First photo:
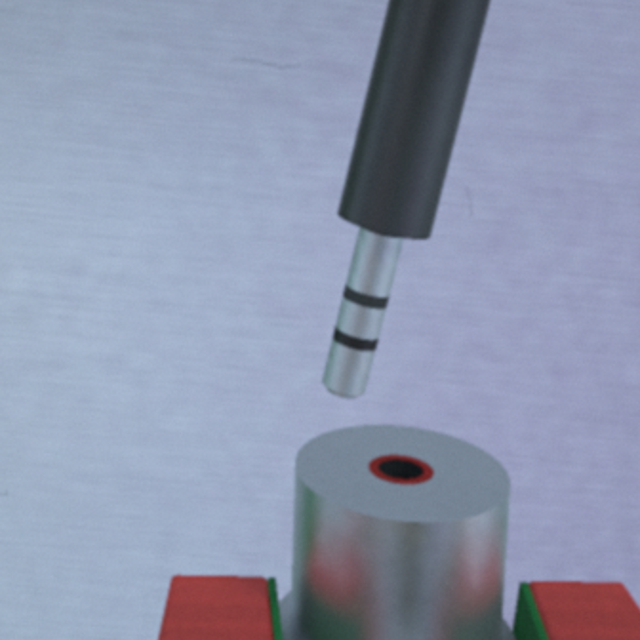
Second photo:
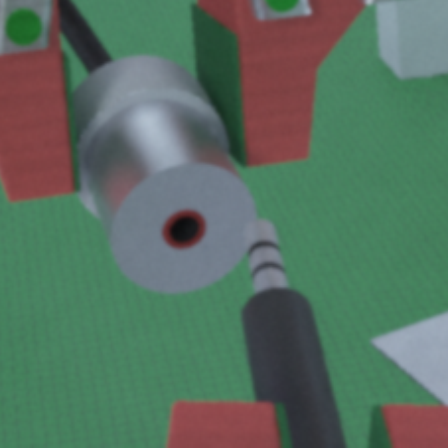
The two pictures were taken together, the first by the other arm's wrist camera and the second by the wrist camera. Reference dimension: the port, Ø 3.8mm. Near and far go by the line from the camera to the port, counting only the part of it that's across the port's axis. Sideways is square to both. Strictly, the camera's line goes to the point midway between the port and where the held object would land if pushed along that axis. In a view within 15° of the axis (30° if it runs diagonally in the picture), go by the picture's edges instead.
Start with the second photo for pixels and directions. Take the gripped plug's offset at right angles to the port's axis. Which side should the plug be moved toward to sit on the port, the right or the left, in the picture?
left

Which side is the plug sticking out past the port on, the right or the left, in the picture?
right

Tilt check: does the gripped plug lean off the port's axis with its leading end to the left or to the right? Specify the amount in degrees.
right, 11 deg

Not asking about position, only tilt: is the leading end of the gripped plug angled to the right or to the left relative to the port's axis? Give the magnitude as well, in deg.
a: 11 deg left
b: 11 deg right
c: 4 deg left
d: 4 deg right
b

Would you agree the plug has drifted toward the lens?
Yes

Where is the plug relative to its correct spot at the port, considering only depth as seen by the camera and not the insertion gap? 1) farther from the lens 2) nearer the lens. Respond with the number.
2

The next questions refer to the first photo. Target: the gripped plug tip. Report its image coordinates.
(341, 392)

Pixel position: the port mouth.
(400, 469)

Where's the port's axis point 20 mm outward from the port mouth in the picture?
(411, 241)

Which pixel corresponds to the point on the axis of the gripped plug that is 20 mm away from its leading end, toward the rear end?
(402, 150)

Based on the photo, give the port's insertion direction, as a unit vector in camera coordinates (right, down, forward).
[0.00, 0.98, 0.17]

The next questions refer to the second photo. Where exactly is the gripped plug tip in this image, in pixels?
(259, 229)

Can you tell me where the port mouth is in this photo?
(184, 229)

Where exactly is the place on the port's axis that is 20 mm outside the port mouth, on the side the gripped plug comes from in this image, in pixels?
(238, 342)

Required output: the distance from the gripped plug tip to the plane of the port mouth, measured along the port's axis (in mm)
9.0 mm

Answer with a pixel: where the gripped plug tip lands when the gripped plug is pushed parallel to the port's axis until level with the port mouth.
(233, 184)

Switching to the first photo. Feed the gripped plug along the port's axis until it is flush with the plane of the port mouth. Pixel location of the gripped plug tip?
(338, 498)
